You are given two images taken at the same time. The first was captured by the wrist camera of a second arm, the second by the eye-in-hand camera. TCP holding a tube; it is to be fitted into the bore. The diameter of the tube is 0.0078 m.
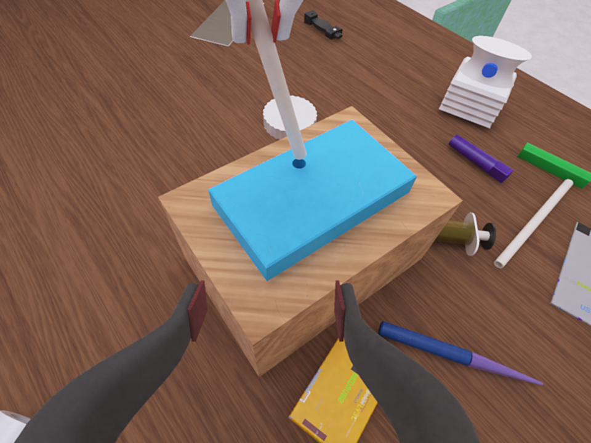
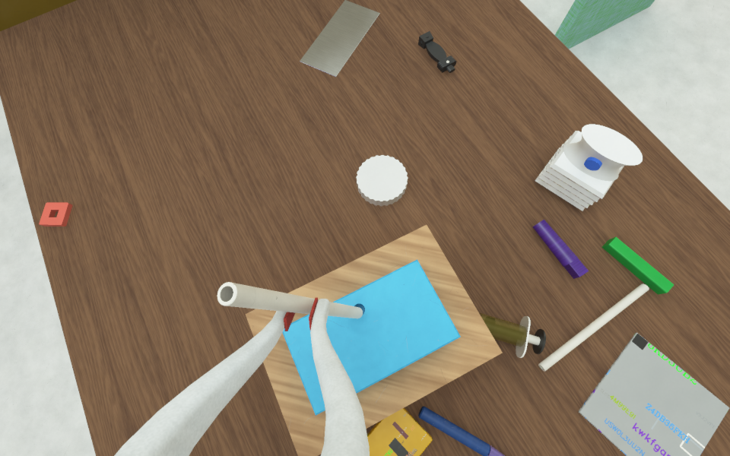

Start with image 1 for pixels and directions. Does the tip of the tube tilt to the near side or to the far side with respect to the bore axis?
far side
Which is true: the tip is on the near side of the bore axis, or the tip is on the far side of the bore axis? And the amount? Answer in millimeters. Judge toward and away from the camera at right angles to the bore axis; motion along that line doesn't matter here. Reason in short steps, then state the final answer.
Tip at (300, 154), bore at (299, 163)
Gap along the axis ≈ 11.3 mm
Pushed straight in, it lands at (299, 167)
Its miss has a component of 3.7 px to the near side
Scale that way ≈ 1.19 px/mm
Offset = 3.7 / 1.19 = 3.1 mm
=> near side, 3.1 mm
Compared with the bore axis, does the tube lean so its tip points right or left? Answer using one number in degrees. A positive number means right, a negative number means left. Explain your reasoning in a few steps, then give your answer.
Tip at (300, 154)
50 mm back along its center line: (279, 88)
If it were straight, that would be at (305, 82)
The difference has a component of 25.8 px left
At about 2.06 px/mm, that's 25.8 / 2.06 = 12.5 mm
Its rear end leans asin(12.5 / 50) = 14° that way, so its tip points right
=> 14
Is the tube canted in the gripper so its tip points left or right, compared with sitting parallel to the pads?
right
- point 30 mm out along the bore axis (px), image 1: (301, 126)
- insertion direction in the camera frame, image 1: [-0.04, 0.55, 0.83]
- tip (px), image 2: (357, 312)
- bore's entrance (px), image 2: (359, 309)
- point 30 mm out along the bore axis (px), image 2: (356, 305)
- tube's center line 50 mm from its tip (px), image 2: (329, 308)
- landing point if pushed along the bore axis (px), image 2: (358, 314)
